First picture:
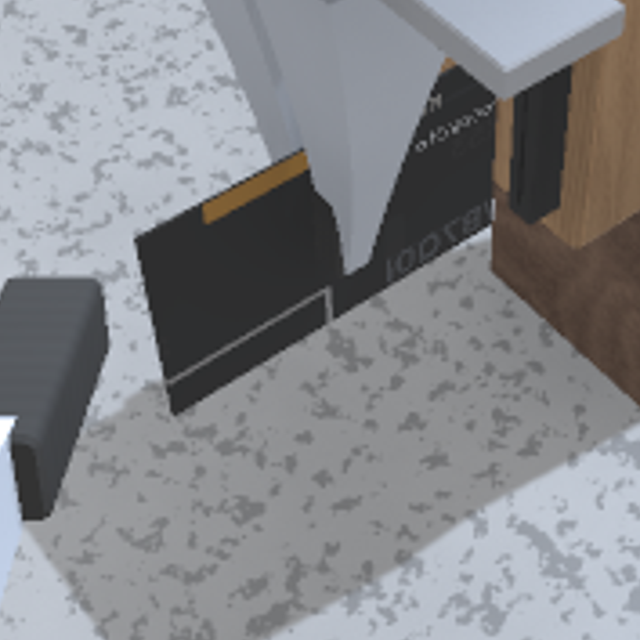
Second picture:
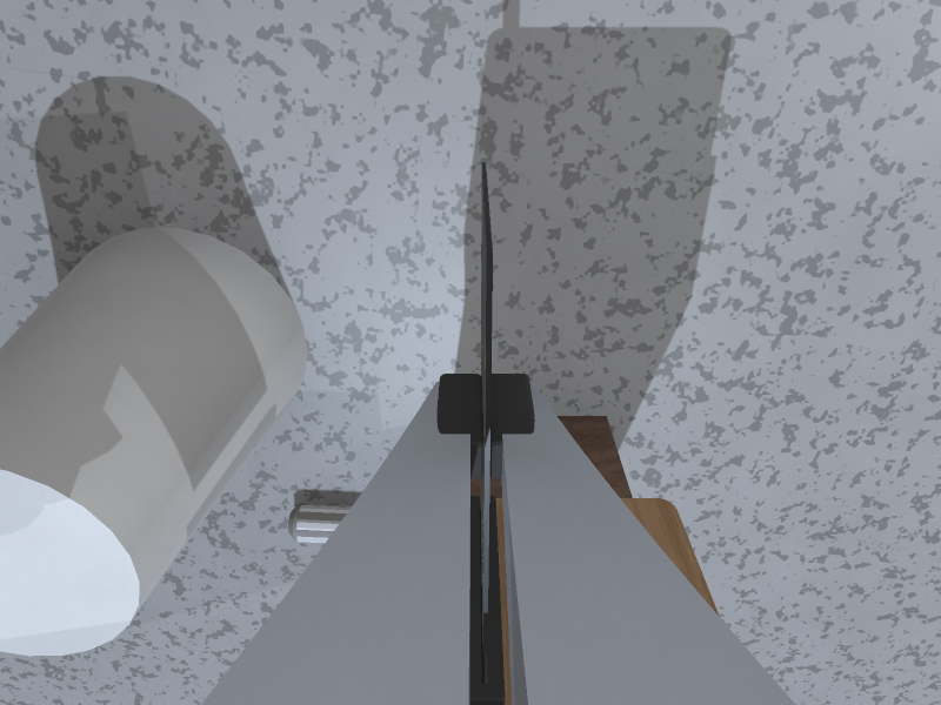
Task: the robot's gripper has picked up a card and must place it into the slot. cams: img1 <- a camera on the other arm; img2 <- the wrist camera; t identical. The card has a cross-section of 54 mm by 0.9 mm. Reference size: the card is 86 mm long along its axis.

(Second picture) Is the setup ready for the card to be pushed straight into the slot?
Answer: Yes. It's lined up and straight, so push it straight in.
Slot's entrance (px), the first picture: (524,122)
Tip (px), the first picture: (494,139)
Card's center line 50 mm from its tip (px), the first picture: (307,246)
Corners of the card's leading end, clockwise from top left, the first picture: (497,47), (500,50), (492,220), (489,218)
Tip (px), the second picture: (483,554)
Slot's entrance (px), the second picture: (483,579)
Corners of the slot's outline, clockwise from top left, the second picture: (479,505), (484,505), (487,678), (481,678)
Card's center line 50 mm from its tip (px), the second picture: (484,375)
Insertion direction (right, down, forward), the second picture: [0.00, 0.87, 0.49]
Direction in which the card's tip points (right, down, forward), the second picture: [0.00, 0.87, 0.49]
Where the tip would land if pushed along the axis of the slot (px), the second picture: (483,579)
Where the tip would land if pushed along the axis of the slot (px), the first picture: (524,122)
